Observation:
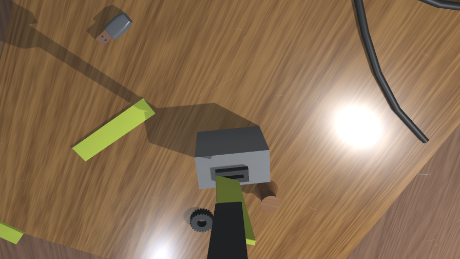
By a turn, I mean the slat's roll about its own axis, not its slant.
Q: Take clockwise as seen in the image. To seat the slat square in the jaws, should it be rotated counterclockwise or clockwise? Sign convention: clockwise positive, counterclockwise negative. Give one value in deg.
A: -20

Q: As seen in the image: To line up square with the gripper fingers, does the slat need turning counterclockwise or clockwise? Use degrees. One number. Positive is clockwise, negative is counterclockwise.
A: -20
